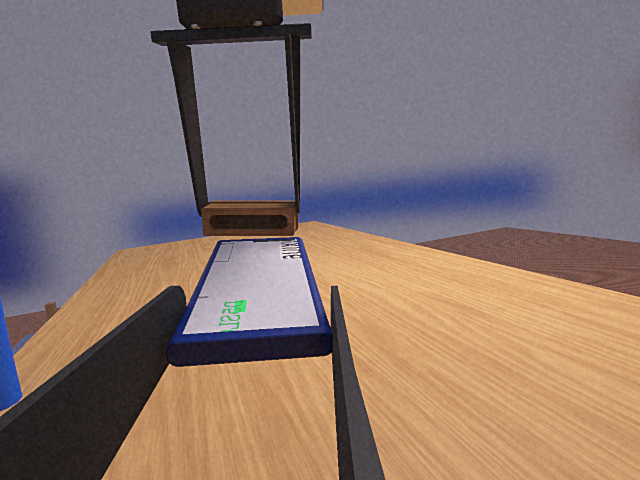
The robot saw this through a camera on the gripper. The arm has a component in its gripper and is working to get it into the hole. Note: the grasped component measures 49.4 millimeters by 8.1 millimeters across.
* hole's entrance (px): [248, 222]
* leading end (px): [260, 245]
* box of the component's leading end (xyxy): [216, 236, 302, 253]
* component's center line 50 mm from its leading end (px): [257, 274]
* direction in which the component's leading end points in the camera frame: [-0.11, -0.26, 0.96]

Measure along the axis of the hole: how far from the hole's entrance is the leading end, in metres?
Can't tell exactly from nearly end-on: probably 0.0140 to 0.0410 m. A side view would help.
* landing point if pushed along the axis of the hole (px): [266, 232]

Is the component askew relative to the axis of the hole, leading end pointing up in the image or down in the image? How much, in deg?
up, 1 deg

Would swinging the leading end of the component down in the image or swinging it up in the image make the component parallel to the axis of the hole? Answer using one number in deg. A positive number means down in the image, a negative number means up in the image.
1

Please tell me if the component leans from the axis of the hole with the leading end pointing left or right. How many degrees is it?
left, 7 deg

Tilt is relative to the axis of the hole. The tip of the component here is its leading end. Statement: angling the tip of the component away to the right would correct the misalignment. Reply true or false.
true

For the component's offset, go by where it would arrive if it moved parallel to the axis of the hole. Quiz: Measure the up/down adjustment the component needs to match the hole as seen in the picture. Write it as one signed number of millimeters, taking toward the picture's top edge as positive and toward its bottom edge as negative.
+7.0 mm

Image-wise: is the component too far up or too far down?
Too far down
